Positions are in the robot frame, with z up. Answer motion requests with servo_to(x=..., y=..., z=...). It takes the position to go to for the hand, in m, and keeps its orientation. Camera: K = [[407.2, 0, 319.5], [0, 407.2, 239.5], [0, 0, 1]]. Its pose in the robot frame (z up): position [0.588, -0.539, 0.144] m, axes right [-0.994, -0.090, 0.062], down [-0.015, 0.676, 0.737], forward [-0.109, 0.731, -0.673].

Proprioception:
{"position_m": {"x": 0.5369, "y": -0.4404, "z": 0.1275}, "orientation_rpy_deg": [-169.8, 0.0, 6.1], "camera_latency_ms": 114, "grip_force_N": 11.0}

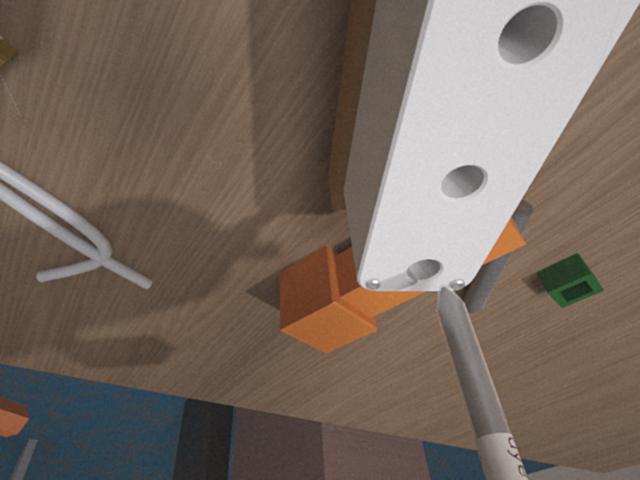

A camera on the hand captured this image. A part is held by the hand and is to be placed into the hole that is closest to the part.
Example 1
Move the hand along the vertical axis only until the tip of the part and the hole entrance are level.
servo_to(x=0.5369, y=-0.4404, z=0.1202)
